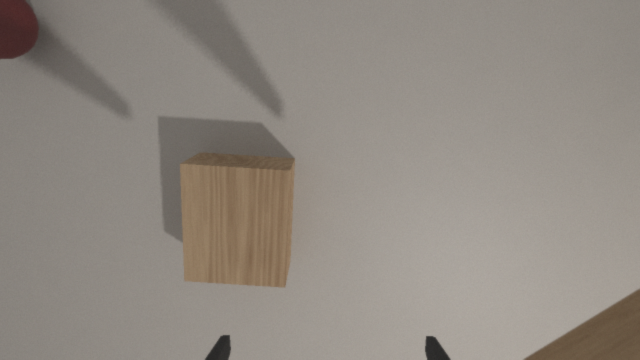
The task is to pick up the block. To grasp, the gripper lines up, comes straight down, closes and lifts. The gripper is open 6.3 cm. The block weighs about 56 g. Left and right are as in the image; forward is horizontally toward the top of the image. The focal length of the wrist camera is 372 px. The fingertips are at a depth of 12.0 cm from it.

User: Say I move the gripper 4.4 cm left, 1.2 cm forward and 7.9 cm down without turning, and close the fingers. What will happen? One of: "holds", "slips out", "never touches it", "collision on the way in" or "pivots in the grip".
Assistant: holds

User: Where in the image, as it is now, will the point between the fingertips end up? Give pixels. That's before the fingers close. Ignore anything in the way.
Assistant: (242, 218)

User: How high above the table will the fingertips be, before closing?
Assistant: 1.8 cm
